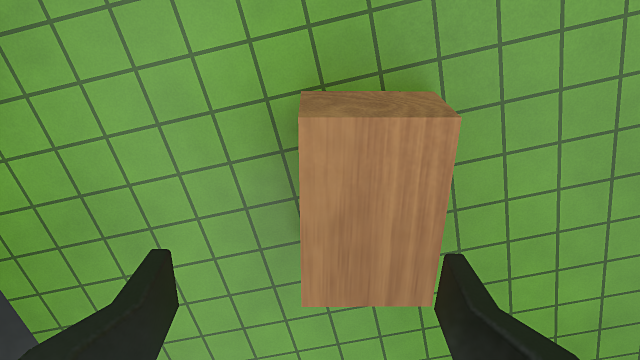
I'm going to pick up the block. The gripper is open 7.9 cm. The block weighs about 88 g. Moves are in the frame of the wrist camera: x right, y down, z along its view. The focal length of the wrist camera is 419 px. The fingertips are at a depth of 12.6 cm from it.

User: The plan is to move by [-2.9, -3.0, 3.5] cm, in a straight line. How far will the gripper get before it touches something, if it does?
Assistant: About 3.8 cm

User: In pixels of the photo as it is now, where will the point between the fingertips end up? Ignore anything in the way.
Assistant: [235, 181]

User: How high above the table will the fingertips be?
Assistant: 2.0 cm

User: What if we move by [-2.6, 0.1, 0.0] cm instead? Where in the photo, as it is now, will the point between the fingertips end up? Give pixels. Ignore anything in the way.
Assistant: [221, 284]

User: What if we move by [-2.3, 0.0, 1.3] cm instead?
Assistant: [239, 272]
